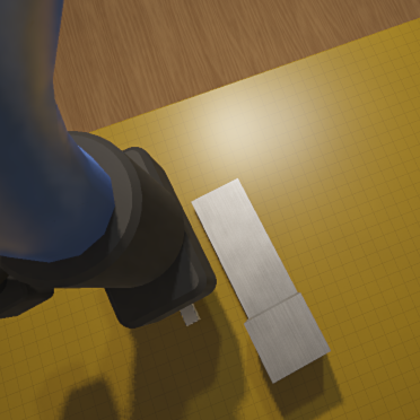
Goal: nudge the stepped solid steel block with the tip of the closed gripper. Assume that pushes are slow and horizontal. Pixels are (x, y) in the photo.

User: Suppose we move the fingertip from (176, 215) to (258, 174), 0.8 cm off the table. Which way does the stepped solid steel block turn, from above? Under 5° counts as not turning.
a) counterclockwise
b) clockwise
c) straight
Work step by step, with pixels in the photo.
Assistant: In the photo, it goes mostly right.
The center of mass is at (269, 298).
The push's line passes above the center of mass.
Pushing right, above the center of mass, turns it clockwise.
Answer: b
